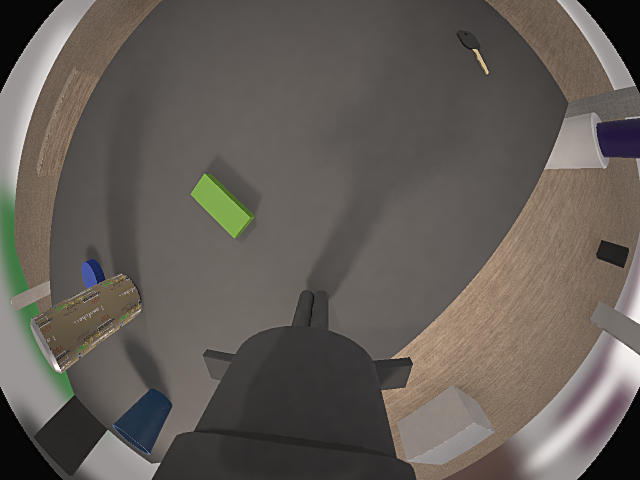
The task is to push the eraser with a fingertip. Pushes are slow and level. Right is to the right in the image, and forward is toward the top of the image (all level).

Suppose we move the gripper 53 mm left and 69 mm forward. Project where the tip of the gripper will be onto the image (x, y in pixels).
[242, 212]

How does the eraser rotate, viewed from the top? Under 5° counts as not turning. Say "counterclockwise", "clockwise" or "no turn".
counterclockwise
